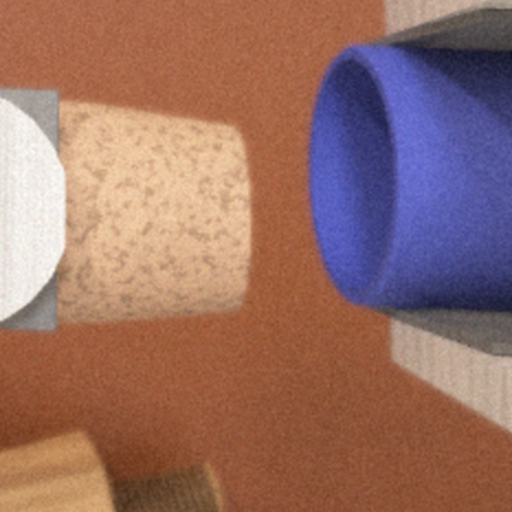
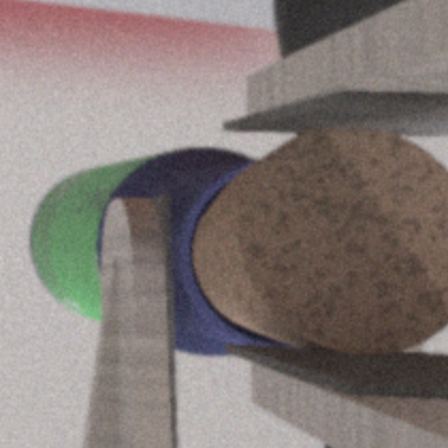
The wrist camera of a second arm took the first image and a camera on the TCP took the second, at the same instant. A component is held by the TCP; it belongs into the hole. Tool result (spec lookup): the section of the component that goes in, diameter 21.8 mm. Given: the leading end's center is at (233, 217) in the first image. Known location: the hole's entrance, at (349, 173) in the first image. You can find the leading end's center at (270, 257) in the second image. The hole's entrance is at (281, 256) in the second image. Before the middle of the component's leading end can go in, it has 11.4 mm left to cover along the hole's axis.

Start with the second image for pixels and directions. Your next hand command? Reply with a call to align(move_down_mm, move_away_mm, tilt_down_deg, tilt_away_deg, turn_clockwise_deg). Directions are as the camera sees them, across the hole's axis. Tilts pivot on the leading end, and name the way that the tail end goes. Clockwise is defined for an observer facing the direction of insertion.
align(-0.3, 4.8, 6, 0, 0)
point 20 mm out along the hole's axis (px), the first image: (146, 165)
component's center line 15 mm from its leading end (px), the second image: (313, 247)
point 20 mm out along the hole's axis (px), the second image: (338, 260)
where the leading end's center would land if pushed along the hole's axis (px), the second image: (242, 255)
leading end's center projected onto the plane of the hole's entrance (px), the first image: (350, 222)

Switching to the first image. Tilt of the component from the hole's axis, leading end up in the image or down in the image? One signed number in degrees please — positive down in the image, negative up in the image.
0
